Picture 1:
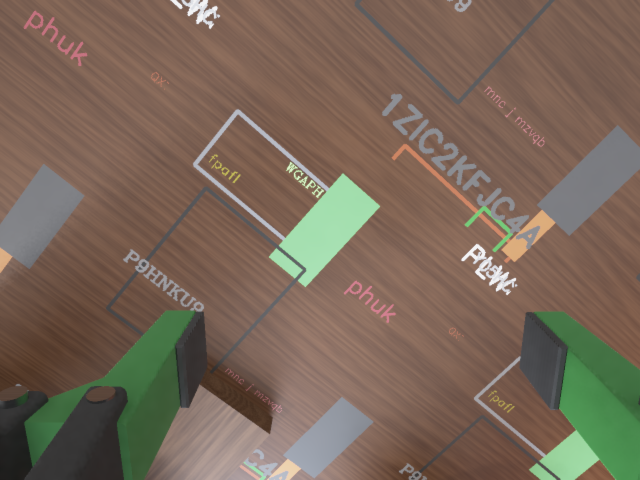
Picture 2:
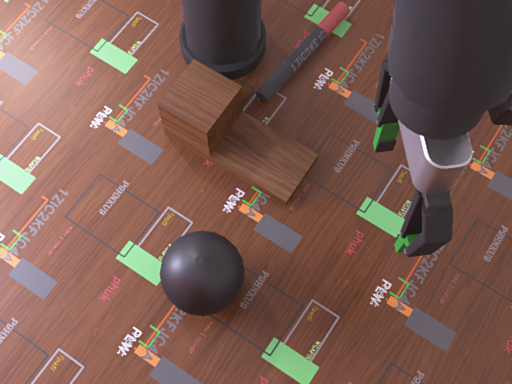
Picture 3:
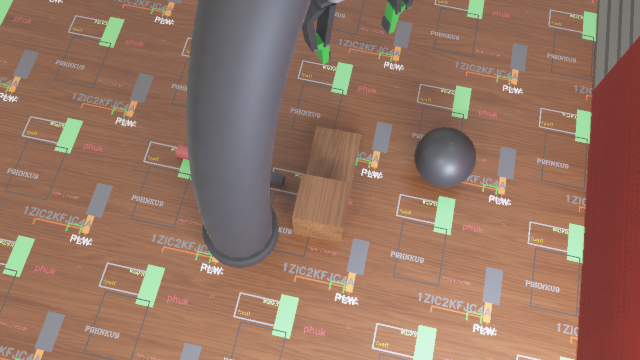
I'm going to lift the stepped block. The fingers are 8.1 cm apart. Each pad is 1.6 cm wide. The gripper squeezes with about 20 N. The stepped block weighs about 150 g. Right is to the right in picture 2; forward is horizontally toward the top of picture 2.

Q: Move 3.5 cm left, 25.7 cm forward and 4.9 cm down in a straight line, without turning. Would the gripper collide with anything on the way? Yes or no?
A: No
